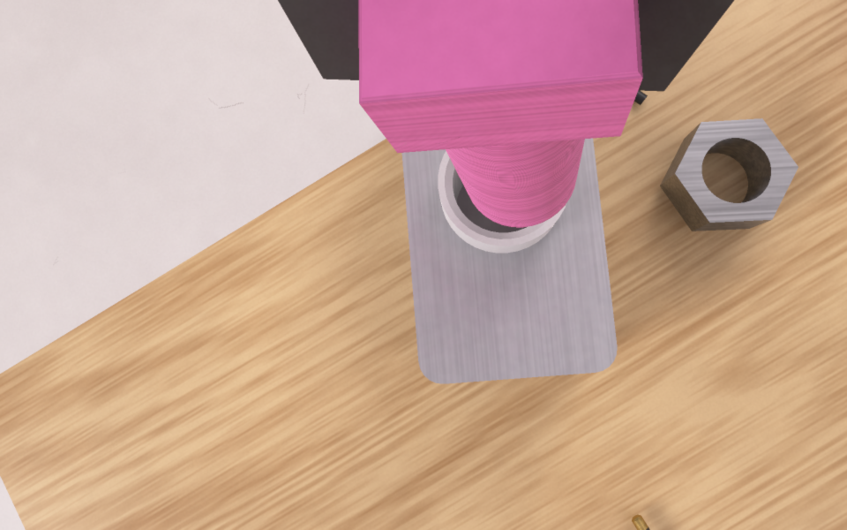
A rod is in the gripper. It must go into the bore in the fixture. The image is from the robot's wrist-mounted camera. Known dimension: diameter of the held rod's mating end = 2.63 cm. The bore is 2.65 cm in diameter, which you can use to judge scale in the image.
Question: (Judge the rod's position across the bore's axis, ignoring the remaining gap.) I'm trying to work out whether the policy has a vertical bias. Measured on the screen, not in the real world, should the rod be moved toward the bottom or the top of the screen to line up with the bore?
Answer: Top

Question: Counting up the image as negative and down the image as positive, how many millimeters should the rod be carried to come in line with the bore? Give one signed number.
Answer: -1 mm

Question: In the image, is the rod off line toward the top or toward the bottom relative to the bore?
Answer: Toward the bottom

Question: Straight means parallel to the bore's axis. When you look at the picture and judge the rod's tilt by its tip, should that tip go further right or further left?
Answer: The tip should go further left.

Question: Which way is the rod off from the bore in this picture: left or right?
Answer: right

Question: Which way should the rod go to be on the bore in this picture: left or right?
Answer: left

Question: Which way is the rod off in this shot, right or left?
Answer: It's off to the right.
